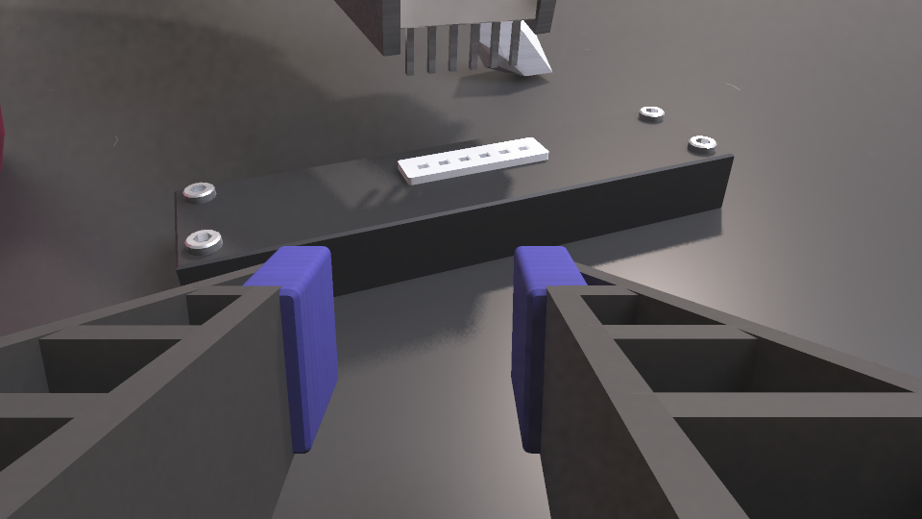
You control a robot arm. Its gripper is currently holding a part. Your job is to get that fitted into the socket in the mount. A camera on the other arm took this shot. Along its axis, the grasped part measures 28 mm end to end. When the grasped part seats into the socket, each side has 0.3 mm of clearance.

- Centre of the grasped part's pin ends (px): [462, 69]
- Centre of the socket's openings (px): [474, 156]
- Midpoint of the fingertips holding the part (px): [473, 7]
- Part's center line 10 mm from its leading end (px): [464, 25]
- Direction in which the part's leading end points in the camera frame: [-0.04, 0.80, 0.60]
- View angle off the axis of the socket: 64°
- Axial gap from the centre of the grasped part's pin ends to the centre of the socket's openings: 17.5 mm
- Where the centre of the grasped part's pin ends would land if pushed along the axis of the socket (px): [463, 140]
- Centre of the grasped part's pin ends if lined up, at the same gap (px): [473, 83]
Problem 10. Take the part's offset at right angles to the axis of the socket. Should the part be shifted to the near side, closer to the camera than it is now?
Yes
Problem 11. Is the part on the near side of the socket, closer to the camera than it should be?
No
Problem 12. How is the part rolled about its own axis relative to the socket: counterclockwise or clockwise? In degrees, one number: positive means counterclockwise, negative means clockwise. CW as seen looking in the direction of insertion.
-1
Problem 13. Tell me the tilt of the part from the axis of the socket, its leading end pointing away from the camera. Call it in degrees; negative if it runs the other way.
2
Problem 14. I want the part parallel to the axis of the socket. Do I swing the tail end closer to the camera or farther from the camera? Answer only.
Farther
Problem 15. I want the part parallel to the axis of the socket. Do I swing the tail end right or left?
Left
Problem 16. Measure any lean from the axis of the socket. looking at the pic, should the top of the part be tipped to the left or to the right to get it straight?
left
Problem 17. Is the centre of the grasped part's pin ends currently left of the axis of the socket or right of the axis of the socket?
Left
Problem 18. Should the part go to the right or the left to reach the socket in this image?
The right
